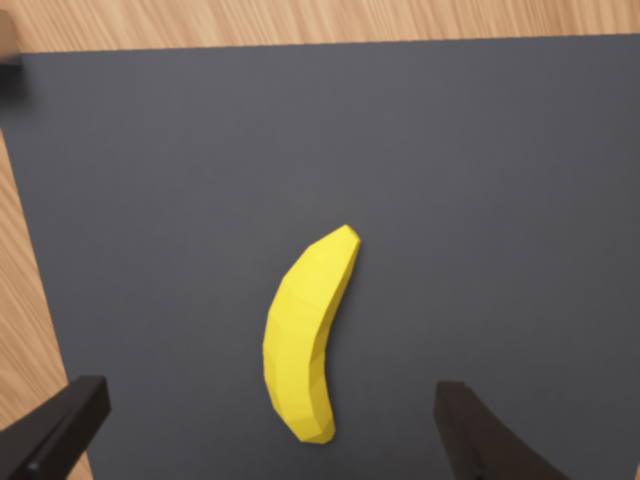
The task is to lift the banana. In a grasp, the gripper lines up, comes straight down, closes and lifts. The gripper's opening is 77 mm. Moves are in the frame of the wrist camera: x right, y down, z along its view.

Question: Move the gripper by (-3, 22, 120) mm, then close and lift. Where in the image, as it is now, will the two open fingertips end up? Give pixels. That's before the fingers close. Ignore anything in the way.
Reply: (217, 352) and (366, 354)

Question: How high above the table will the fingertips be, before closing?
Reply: 8 mm

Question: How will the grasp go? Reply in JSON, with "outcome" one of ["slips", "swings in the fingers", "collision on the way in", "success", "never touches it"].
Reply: {"outcome": "success"}

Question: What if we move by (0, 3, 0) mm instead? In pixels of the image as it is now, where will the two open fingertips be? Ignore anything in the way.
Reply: (110, 407) and (434, 412)

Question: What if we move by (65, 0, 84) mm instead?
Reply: (355, 323) and (532, 326)

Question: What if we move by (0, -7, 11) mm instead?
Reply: (130, 352) and (423, 357)

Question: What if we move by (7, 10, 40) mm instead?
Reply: (191, 381) and (424, 385)

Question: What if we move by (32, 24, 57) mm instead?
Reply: (270, 401) and (478, 405)
